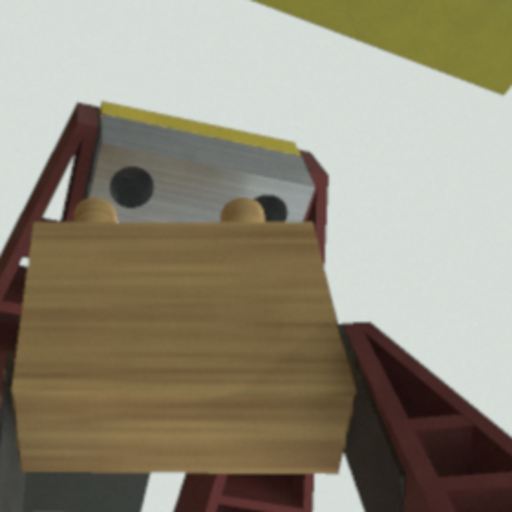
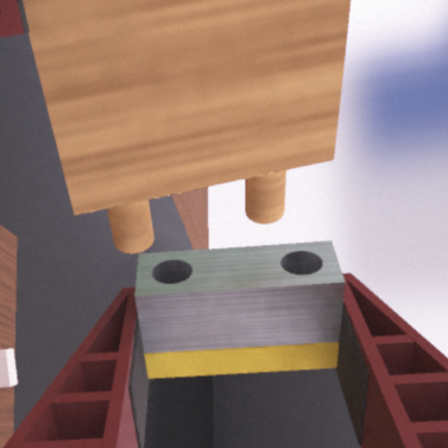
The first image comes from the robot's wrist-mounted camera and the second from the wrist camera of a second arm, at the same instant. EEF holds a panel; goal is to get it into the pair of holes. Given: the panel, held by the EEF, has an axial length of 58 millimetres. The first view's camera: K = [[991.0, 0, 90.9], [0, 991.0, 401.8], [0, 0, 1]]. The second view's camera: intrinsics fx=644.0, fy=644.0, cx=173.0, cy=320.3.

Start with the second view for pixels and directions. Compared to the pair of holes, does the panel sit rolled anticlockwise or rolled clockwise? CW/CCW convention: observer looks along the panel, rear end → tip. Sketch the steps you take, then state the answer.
Across its tip, its midline runs from [115, 246] to [282, 210]
Matched to the pair of holes, that would run from [114, 234] to [287, 222]
So it's rolled about 13° anticlockwise
So: Anticlockwise
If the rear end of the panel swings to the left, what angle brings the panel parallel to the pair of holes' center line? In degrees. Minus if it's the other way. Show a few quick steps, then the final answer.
Tip at [200, 228]
30 mm back along its center line: [189, 84]
If it were straight, that would be at [188, 75]
The difference has a component of 0.7 px to the right
At about 6.05 px/mm, that's 0.7 / 6.05 = 0.1 mm
Its rear end leans asin(0.1 / 30) = 0° that way
So: 0
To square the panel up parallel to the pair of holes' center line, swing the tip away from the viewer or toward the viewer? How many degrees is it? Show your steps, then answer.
If it were straight, the panel would be seen about 58° from end-on
It's seen about 51° from end-on
Its rear end leans 58 - 51 = 7° toward the viewer, so its tip points away from the viewer
So: 7° toward
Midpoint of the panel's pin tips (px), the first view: [168, 214]
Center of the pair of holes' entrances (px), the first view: [199, 201]
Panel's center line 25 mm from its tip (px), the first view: [172, 295]
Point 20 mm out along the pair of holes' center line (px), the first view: [208, 249]
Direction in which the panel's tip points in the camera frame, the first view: [0.03, -0.67, 0.74]
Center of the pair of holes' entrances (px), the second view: [236, 267]
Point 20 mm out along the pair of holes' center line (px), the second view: [233, 179]
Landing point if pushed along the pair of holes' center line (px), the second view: [203, 268]
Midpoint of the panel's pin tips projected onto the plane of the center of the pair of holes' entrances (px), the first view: [165, 192]
